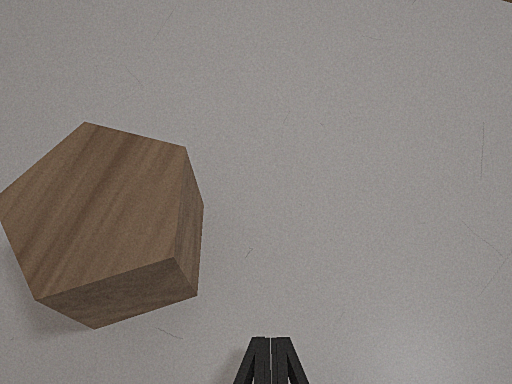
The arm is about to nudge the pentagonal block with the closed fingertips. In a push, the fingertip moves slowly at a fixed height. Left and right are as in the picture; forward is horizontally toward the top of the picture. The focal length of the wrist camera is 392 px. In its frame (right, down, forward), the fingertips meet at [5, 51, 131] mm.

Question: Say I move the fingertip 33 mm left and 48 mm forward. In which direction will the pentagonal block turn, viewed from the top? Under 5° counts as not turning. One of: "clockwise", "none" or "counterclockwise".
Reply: counterclockwise
